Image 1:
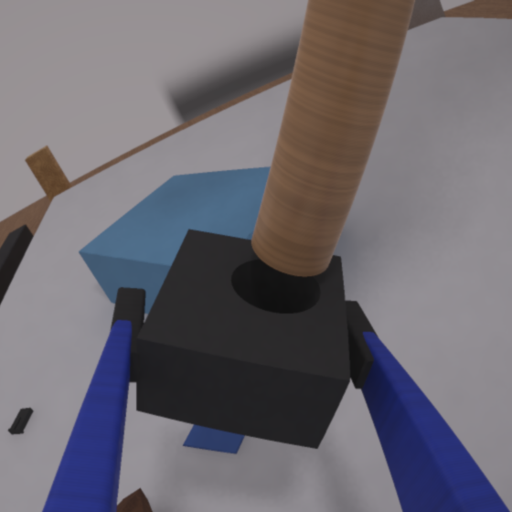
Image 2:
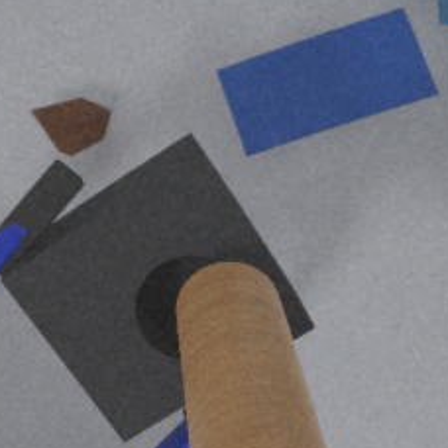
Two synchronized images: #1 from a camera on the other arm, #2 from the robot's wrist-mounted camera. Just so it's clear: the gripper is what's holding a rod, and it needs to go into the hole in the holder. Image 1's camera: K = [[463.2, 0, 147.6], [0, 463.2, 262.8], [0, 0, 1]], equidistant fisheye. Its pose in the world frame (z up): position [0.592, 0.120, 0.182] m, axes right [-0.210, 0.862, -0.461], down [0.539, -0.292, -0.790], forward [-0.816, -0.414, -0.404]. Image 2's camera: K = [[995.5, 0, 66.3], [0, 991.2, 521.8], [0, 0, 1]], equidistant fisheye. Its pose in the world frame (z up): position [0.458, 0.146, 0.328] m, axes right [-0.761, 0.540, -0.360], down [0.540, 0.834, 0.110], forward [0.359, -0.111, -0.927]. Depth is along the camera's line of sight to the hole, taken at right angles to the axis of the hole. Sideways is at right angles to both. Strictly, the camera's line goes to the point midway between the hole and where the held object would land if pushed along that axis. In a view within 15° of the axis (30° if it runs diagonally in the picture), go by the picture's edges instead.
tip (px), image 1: (291, 249)
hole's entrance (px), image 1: (276, 284)
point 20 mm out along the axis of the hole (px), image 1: (289, 218)
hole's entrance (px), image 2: (190, 308)
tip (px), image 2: (228, 309)
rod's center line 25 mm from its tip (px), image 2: (239, 364)
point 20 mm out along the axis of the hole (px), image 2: (197, 339)
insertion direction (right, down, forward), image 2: [0.05, -0.51, 0.86]
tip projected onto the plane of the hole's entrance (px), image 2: (225, 299)
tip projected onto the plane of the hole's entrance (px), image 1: (286, 270)
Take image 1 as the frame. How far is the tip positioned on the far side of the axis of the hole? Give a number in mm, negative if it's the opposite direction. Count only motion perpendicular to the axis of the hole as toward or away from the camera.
7.7
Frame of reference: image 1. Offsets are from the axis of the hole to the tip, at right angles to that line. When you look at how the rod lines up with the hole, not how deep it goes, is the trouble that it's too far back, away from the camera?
Yes
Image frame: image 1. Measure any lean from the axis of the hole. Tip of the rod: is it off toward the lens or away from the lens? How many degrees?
Away from the lens, 4°
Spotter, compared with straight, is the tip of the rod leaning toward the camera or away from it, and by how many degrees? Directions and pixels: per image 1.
Away from the camera, 4°
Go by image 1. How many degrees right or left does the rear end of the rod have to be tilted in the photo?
6° left.
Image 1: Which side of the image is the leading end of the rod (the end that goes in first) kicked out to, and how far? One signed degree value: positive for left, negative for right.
6°
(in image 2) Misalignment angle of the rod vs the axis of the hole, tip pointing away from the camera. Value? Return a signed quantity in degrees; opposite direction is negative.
-6
